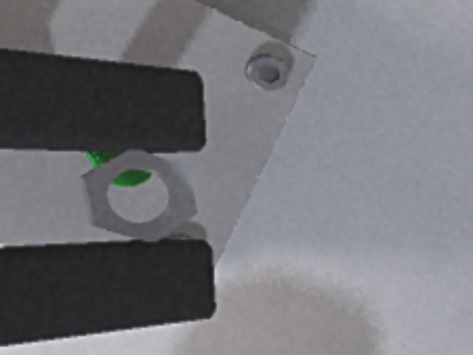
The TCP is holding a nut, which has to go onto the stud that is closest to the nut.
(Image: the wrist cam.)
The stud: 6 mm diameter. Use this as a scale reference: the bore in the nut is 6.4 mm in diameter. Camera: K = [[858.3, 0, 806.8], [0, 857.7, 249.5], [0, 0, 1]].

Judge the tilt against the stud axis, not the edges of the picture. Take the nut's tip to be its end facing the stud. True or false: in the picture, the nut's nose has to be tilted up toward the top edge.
True
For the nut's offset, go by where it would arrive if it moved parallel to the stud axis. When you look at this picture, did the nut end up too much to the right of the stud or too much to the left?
left
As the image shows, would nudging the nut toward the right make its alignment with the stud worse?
No
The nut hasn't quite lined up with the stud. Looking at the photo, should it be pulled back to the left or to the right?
It should be pulled back to the right.
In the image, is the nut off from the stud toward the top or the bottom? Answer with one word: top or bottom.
bottom
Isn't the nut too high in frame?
No
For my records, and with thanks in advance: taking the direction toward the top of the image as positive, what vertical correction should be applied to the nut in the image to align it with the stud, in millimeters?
+1.9 mm
